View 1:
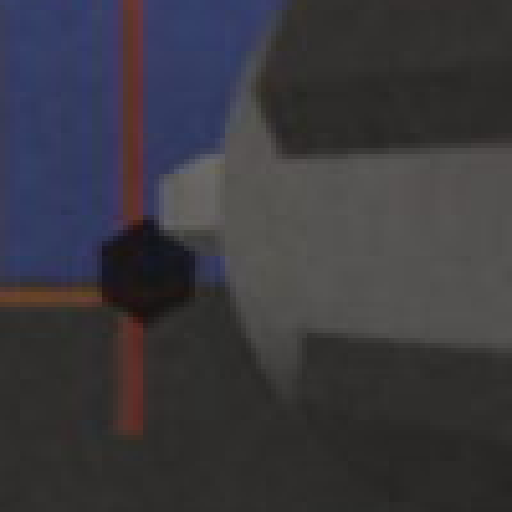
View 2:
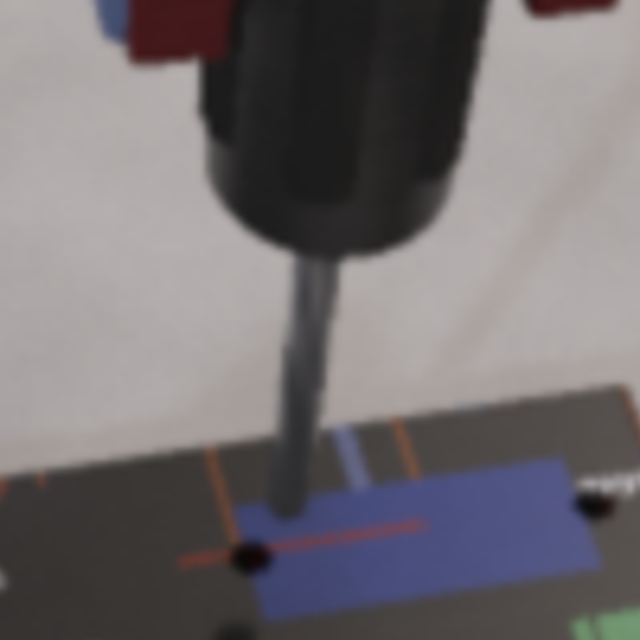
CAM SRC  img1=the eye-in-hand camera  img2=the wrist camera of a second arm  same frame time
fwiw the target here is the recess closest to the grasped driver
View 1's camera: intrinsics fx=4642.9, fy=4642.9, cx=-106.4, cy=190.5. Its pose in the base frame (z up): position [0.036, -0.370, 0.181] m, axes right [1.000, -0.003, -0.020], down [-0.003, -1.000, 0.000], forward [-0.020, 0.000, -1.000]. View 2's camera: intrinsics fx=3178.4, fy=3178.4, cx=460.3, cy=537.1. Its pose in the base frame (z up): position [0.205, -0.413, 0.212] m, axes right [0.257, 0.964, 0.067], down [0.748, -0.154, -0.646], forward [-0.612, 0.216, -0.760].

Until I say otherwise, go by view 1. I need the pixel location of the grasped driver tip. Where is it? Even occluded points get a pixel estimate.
[201, 205]

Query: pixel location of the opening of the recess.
[148, 272]

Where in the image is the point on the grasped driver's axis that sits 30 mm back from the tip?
[413, 201]

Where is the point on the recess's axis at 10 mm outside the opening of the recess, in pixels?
[158, 277]

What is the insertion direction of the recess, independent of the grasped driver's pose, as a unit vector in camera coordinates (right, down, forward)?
[0.02, 0.00, 1.00]

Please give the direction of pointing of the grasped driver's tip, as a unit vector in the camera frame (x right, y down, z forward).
[-0.13, 0.01, 0.99]

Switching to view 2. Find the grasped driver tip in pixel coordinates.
[287, 505]

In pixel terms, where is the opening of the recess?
[251, 558]

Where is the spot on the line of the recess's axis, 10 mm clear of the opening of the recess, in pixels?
[253, 477]

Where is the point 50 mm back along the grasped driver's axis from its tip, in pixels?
[336, 107]

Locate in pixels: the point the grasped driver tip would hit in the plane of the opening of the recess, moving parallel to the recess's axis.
[284, 567]

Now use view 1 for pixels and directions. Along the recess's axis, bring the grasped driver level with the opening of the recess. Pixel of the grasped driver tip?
[191, 205]

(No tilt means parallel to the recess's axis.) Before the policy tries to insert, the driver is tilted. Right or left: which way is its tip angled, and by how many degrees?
Left, 8.9 degrees

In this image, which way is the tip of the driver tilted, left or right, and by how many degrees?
Left, 8.9 degrees

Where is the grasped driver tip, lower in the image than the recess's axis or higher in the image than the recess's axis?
Higher

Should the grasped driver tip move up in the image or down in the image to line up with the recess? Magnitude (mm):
Down, 2.4 mm

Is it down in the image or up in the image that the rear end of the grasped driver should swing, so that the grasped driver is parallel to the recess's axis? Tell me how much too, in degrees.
Down, 0.4°

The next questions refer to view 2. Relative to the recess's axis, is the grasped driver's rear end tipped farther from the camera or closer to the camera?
Closer

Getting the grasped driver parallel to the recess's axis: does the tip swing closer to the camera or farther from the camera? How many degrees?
Closer, 8.5°
